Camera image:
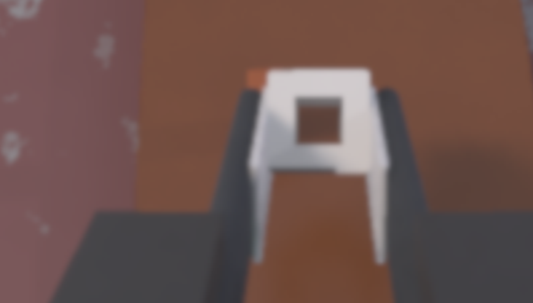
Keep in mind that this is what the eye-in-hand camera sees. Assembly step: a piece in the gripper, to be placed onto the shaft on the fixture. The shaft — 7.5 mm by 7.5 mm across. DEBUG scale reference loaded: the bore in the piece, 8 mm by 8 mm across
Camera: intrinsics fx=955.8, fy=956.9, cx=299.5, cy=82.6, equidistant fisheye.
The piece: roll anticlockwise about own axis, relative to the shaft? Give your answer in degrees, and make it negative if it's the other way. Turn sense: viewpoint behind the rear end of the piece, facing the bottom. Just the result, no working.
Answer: -2
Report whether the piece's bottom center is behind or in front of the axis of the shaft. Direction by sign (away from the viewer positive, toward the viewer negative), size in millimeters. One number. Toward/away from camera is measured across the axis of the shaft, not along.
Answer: -17
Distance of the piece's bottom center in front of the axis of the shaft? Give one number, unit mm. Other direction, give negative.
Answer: 17
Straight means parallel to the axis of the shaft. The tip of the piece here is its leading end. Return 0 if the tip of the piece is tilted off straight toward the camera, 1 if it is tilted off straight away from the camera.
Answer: 1
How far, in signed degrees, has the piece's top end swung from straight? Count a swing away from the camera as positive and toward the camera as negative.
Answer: -20°
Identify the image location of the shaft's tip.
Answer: (265, 82)
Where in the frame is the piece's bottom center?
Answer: (319, 127)
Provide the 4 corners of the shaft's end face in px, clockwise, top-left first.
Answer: (251, 71), (278, 70), (279, 94), (251, 95)
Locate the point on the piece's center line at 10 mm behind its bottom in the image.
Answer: (319, 124)
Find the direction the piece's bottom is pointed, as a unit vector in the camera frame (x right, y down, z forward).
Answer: [0.02, 0.10, 0.99]
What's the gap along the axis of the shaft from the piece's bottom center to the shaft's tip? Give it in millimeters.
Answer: 12 mm
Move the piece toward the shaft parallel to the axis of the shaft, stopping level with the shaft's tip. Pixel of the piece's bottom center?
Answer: (321, 152)
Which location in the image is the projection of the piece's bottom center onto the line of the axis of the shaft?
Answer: (259, 55)
